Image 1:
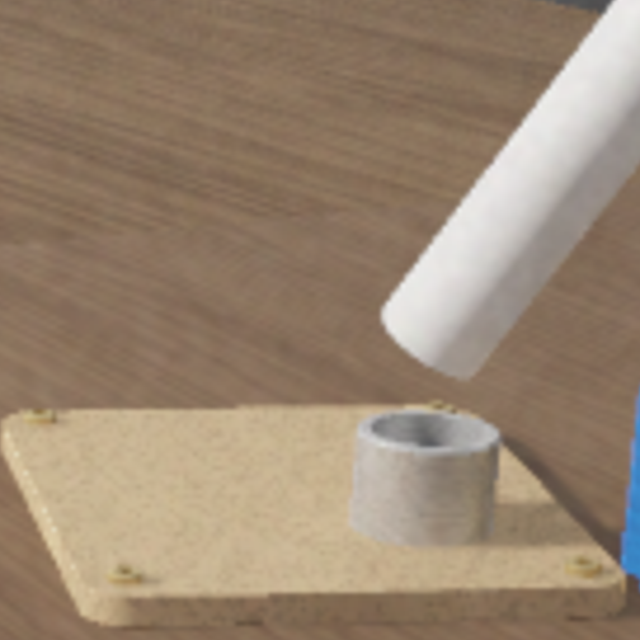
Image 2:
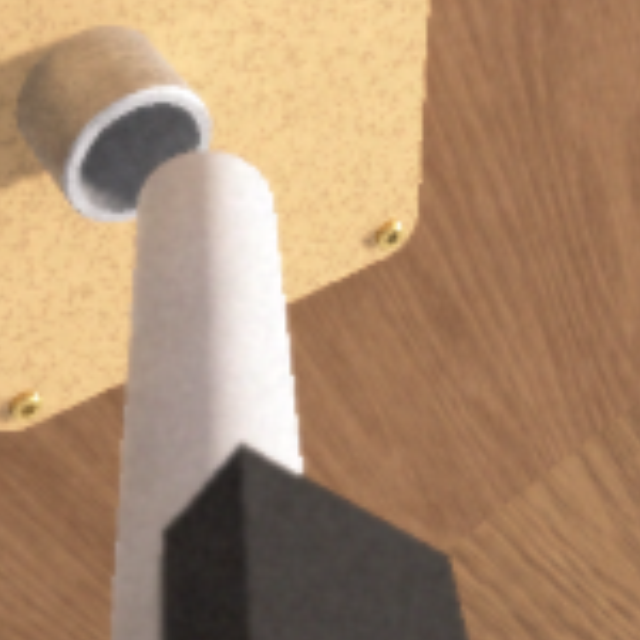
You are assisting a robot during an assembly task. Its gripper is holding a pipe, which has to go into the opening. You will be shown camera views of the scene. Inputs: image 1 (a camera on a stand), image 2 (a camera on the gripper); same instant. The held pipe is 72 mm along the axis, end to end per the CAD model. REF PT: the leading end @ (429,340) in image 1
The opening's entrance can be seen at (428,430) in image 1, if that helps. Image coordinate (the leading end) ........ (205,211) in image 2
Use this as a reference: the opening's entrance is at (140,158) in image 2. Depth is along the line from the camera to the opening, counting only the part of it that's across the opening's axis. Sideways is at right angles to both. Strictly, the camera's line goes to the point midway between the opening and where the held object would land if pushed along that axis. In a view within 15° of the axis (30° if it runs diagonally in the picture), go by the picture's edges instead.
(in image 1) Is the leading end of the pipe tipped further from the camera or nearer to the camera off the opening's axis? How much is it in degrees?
further, 11°

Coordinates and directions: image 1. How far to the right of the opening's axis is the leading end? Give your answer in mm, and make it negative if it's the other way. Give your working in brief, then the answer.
Leading end at (429,340), opening at (428,430)
Gap along the axis ≈ 12.6 mm
Pushed straight in, it lands at (422,434)
Its miss has a component of 6.2 px to the left
Scale that way ≈ 7.82 px/mm
Offset = 6.2 / 7.82 = 0.8 mm
=> -0.8

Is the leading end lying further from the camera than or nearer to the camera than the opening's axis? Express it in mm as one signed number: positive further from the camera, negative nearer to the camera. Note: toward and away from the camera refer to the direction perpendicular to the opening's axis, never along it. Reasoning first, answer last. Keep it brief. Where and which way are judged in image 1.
Image 1: leading end at (429,340), opening at (428,430)
Image 2: leading end at (205,211), opening at (140,158)
Let g be the gap along the axis, d the offset away from image 1's camera, and s the offset to the right in image 1
s ≈ -0.8 mm
In image 1 it looks 11.4 mm out along the axis: 0.96 g + 0.29 d = 11.4
In image 2 it looks 2.0 mm across the axis (right is positive): -0.62 d - 0.79 s = 2.0
Solving: g = 12.5 mm, d = -2.2 mm
=> -2.2

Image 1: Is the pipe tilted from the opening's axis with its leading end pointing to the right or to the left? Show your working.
Leading end at (429,340)
30 mm back along its center line: (568,159)
If it were straight, that would be at (447,108)
The difference has a component of 124.2 px to the right
At about 8.19 px/mm, that's 124.2 / 8.19 = 15.2 mm
Its tail end leans asin(15.2 / 30) = 30° that way, so its leading end points to the left
=> left
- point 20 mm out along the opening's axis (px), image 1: (440,280)
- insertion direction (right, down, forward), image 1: [-0.02, 0.94, 0.34]
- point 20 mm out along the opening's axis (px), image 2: (229,274)
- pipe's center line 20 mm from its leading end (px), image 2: (207,315)
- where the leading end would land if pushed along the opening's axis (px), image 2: (150,141)

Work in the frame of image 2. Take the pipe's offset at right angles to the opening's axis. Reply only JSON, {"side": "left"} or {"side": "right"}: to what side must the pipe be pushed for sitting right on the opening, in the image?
{"side": "left"}
